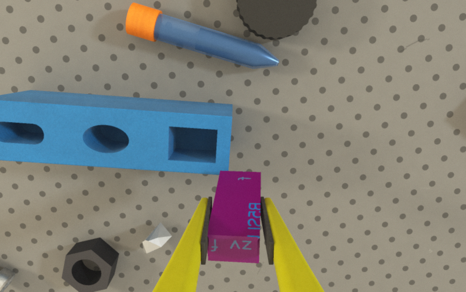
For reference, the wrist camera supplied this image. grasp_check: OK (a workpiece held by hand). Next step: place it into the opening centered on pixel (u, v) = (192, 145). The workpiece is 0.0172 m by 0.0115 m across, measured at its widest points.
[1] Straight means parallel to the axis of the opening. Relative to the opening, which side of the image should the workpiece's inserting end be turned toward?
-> Left

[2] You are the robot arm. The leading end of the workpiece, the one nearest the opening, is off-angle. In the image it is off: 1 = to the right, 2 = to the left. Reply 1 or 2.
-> 1

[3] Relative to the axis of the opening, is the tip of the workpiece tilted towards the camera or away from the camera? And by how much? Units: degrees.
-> towards, 14.0°

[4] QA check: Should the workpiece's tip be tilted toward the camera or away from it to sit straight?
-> The tip should be tilted 14.0° away from the camera.

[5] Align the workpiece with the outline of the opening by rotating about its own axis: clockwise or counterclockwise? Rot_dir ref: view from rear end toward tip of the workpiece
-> clockwise

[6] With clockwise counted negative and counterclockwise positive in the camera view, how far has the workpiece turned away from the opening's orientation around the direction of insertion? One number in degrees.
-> +4.0°

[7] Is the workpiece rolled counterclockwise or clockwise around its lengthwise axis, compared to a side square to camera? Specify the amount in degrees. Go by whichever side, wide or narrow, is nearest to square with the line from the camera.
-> counterclockwise, 5.1°

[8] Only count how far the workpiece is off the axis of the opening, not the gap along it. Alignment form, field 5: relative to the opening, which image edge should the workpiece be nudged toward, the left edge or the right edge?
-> Left edge

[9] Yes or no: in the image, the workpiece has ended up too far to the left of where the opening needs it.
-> No

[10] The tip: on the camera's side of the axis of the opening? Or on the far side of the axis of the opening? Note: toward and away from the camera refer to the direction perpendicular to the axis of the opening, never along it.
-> far side

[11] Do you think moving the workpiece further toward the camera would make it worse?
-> No
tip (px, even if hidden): (240, 181)
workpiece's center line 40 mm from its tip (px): (233, 250)
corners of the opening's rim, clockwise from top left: (168, 126), (217, 129), (215, 163), (168, 160)
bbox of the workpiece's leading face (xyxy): [222, 171, 259, 192]
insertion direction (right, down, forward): [0.00, -0.25, 0.97]
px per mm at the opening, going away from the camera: 2.3
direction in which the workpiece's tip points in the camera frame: [0.08, -0.47, 0.88]
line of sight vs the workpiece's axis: 34.1°
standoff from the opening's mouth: 3.1 mm
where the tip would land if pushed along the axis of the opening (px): (240, 179)
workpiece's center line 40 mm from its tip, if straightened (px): (243, 226)
